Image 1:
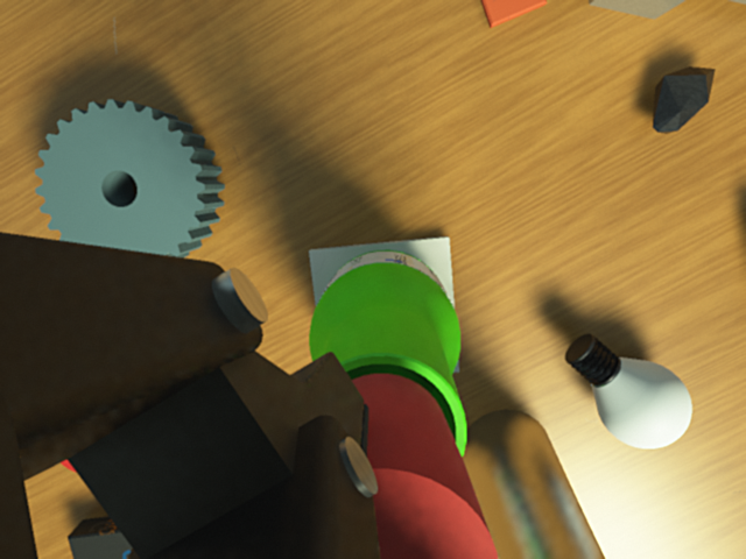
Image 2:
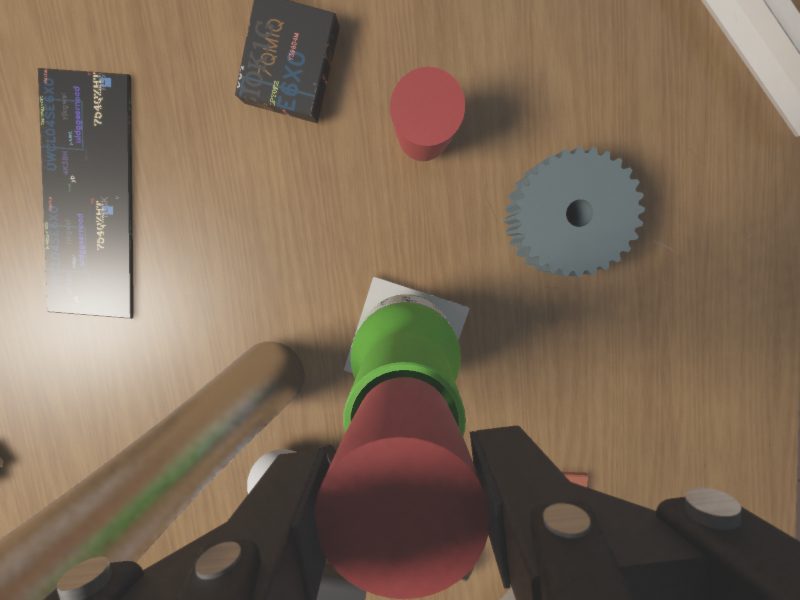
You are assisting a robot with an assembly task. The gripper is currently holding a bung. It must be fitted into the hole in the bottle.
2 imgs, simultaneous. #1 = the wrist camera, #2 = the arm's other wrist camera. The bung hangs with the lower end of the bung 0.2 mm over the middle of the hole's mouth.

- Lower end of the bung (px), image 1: (381, 435)
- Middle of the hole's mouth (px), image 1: (381, 434)
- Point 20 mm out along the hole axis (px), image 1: (379, 503)
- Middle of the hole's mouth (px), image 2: (404, 422)
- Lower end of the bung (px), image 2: (404, 422)
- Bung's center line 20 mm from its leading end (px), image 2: (402, 470)
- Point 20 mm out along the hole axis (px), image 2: (403, 469)
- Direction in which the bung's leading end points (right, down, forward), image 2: [0.03, -0.13, 0.99]
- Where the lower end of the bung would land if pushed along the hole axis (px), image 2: (404, 422)
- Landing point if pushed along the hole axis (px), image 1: (381, 434)

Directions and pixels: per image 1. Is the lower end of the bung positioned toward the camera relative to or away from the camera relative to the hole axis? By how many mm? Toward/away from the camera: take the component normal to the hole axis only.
0.0 mm

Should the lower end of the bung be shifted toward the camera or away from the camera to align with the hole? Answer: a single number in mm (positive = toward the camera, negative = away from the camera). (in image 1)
0.0
